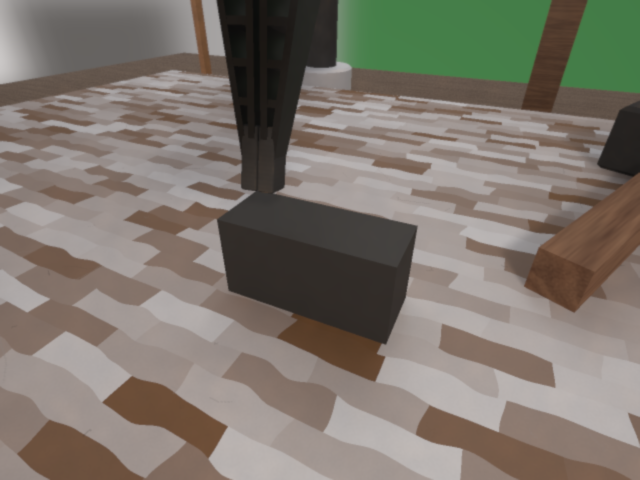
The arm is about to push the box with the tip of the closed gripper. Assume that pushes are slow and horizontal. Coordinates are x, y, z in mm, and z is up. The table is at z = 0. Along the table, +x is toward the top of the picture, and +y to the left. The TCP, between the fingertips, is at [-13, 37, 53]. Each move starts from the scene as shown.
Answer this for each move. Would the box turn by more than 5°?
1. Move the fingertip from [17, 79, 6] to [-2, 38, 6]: No
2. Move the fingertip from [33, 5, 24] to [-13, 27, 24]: Yes
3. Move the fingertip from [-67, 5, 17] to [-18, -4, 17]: Yes
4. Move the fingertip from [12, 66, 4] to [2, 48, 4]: No
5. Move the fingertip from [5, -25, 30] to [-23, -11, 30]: Yes
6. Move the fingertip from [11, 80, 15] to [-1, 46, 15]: No
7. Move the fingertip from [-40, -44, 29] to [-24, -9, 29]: No
